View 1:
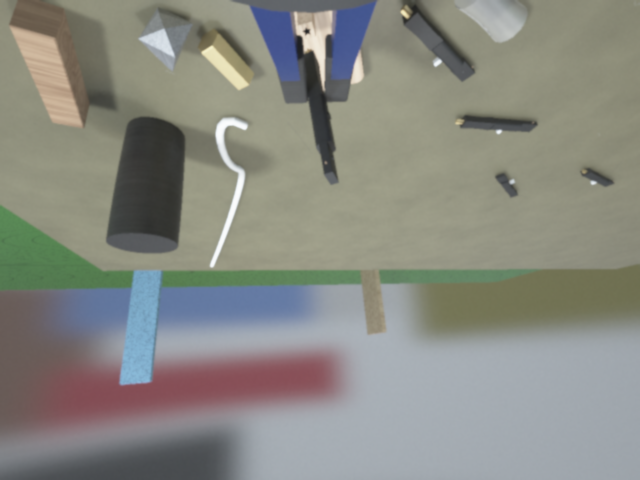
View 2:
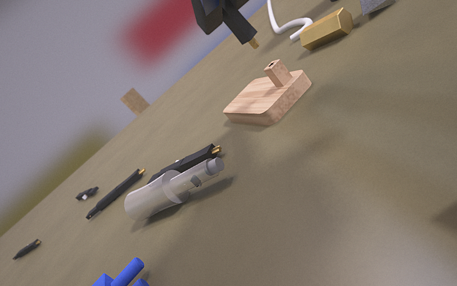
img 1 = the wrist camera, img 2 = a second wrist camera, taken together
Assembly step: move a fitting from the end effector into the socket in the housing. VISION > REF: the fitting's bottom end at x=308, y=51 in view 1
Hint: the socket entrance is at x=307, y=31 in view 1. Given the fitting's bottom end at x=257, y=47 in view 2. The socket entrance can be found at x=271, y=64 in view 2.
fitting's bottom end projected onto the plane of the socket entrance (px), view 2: x=270, y=64

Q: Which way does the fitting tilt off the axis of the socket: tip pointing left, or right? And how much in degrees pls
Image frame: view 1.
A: left, 4°

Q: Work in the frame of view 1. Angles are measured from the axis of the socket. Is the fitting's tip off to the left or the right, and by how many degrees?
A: The left, 4°
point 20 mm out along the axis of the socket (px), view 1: x=309, y=60
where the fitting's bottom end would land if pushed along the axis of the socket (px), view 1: x=307, y=33

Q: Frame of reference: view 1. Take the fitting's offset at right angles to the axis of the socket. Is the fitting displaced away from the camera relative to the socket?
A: Yes

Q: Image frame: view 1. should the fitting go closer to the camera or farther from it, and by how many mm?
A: closer to the camera, 1.2 mm

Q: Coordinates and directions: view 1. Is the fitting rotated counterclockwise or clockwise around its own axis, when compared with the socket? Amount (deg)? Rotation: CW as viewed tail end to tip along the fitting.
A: Can't tell exactly from this view: probably between 6° clockwise and 26° counterclockwise. I'd look again from closer, or from another side.
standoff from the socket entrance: 12.4 mm
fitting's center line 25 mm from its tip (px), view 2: x=226, y=10

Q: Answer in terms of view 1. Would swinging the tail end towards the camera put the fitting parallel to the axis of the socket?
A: no

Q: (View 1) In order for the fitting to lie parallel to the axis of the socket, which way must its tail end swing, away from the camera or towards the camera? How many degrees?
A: away, 2°
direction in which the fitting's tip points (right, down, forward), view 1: [-0.14, -0.92, 0.35]
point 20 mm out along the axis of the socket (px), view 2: x=249, y=35
